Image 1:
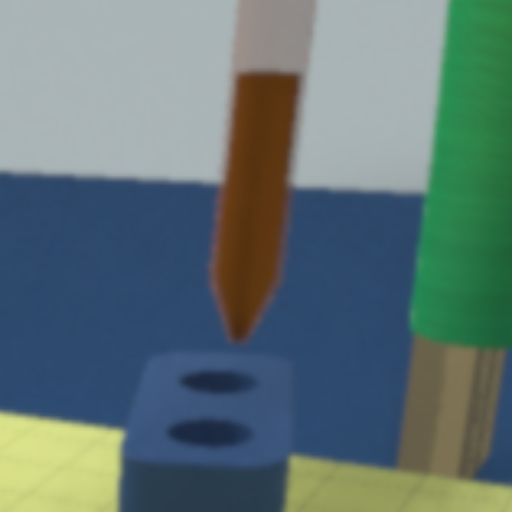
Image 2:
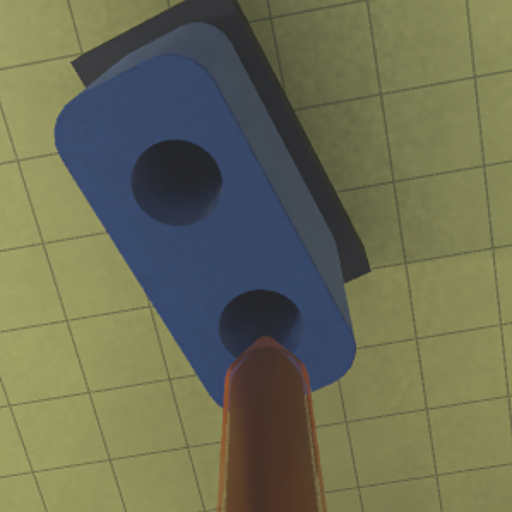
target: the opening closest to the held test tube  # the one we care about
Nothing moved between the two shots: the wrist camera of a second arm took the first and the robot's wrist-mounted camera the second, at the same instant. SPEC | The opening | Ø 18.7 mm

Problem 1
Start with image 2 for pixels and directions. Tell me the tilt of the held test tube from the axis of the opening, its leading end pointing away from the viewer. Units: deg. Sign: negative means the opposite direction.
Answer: 1
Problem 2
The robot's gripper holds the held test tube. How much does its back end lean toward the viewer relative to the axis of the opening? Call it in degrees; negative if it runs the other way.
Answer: 1
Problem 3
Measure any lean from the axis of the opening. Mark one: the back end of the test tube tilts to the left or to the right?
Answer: right
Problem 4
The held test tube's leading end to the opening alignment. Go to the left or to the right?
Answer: left
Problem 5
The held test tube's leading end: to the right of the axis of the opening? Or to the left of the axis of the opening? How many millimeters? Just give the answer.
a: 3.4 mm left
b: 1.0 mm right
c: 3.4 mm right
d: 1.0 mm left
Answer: b
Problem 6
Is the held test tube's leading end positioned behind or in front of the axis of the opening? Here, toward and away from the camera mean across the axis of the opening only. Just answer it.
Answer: in front
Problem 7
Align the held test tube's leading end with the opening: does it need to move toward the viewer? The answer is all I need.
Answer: no
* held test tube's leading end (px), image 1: (238,342)
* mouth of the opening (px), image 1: (210,432)
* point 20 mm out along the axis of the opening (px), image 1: (216,341)
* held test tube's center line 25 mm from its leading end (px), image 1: (251,222)
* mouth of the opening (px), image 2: (261,328)
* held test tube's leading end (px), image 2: (265,344)
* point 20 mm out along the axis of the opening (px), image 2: (259,382)
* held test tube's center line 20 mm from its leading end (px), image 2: (267,408)
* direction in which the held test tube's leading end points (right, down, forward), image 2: [-0.03, -0.28, 0.96]
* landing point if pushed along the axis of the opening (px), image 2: (266,298)
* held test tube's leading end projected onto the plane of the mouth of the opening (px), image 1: (232,424)
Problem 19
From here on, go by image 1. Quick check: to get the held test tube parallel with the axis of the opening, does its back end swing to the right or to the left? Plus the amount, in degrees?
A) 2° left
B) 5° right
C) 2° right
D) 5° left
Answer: A
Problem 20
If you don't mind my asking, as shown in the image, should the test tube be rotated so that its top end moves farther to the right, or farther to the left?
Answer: Its top end should move 2° farther to the left.
